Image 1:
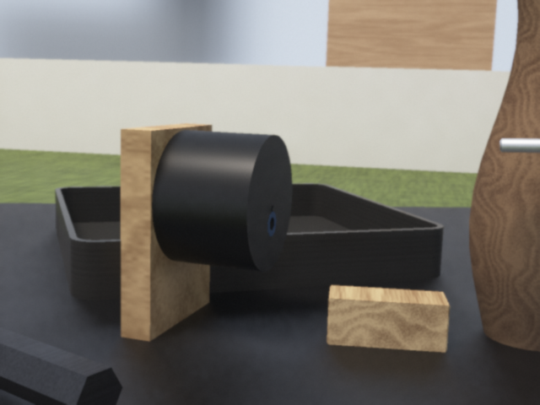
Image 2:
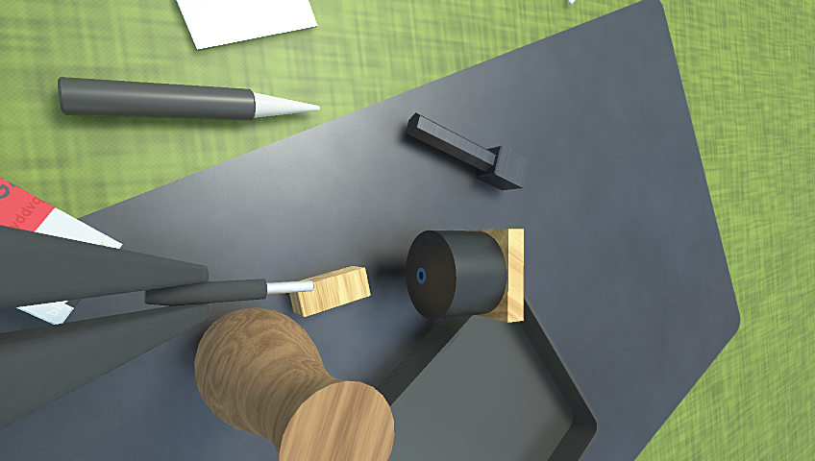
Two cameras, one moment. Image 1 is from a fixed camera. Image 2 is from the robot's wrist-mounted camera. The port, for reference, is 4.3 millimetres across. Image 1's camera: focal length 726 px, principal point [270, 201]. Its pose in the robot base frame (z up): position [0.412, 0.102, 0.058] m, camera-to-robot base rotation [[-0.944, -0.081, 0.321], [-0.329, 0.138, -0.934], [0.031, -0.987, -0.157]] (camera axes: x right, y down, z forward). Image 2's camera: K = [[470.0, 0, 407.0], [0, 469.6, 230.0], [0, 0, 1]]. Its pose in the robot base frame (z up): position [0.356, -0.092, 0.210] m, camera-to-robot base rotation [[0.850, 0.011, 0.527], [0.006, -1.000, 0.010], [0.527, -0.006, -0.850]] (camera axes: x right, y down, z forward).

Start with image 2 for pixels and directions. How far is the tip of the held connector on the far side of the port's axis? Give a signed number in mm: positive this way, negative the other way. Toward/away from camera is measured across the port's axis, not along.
-29
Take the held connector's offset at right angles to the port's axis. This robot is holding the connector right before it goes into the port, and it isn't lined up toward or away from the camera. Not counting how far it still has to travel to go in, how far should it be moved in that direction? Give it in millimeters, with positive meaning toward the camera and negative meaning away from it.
-29 mm
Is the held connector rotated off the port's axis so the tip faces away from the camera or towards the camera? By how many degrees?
2 degrees away
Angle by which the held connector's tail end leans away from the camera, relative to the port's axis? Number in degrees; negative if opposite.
-2
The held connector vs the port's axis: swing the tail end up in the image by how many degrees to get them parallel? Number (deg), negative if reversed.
+1
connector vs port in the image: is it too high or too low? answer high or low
low
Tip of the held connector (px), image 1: [500, 145]
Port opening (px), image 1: [271, 223]
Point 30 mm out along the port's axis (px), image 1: [365, 232]
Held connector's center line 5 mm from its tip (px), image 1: [518, 145]
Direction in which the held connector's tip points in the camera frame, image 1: [-0.95, -0.04, 0.32]
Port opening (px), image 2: [421, 275]
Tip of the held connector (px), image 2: [312, 285]
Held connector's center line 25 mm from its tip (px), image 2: [243, 290]
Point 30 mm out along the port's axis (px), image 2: [367, 278]
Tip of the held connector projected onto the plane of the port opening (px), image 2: [456, 278]
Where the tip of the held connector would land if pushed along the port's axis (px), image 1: [273, 133]
